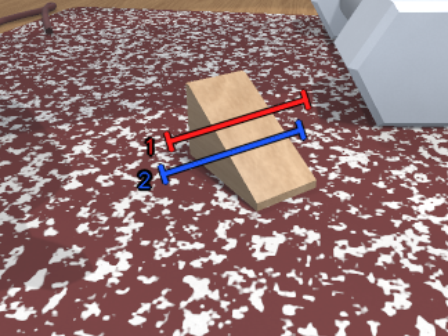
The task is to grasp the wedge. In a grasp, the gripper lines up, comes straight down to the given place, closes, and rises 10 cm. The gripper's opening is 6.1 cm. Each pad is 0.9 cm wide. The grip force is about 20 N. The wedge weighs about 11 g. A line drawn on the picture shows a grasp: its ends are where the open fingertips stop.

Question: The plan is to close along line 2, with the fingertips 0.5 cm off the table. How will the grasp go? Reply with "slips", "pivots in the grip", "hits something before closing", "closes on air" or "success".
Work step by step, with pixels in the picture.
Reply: Open fingertips: (163, 174) and (300, 129)
Way in: clear.
The fingers overlap it by 1.8 cm from their tips.
Width at the pads: 2.4 cm
Once gripped, the pads press on it head-on.
Weight: about 11 g
Center of mass: (239, 138), 0.0 cm horizontally from the middle of where it's gripped
The pads can hold that.
Answer: success
